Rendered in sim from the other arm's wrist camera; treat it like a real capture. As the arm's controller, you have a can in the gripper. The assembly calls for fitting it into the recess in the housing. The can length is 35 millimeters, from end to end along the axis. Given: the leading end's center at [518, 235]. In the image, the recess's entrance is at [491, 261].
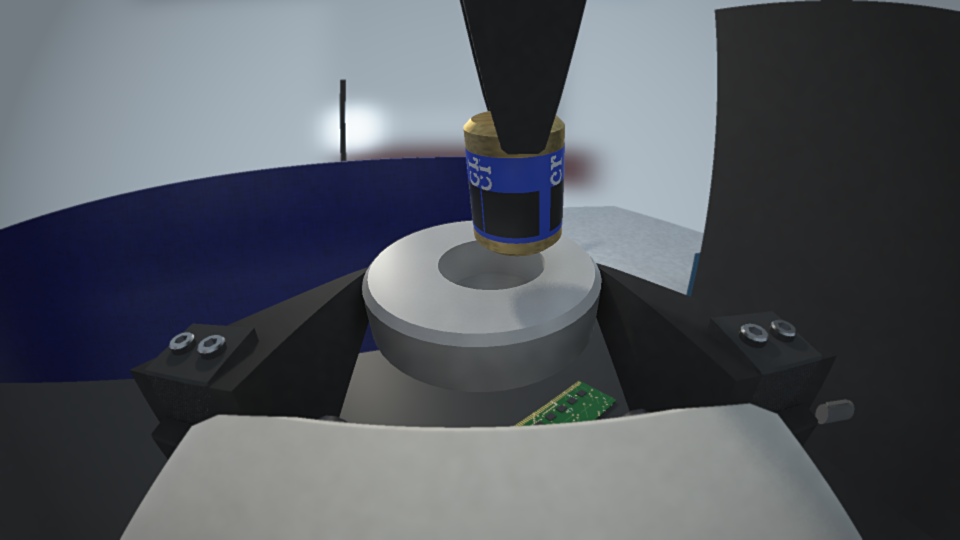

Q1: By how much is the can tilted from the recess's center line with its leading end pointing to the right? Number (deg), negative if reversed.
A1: +2
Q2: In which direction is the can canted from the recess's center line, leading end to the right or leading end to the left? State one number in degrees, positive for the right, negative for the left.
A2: +2
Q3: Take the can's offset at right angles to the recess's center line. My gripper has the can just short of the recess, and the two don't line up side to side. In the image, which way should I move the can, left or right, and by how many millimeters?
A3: Left, 8 mm
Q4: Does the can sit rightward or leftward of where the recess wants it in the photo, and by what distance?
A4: Rightward, 8 mm
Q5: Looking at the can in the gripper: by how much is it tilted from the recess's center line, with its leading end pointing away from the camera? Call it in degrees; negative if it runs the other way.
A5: +7
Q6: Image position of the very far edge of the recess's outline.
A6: [493, 239]
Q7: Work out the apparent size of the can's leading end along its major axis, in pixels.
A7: 73 px
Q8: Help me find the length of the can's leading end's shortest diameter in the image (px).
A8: 38 px
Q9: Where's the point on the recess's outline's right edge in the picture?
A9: [545, 261]
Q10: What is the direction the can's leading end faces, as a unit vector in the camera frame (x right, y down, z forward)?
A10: [0.08, 0.81, 0.59]
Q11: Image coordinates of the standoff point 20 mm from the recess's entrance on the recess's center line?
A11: [490, 197]
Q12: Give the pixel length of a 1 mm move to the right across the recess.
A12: 3.3
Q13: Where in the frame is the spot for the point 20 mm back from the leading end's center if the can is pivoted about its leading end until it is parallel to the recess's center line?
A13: [518, 168]
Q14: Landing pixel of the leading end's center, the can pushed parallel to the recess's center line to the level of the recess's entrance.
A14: [517, 260]
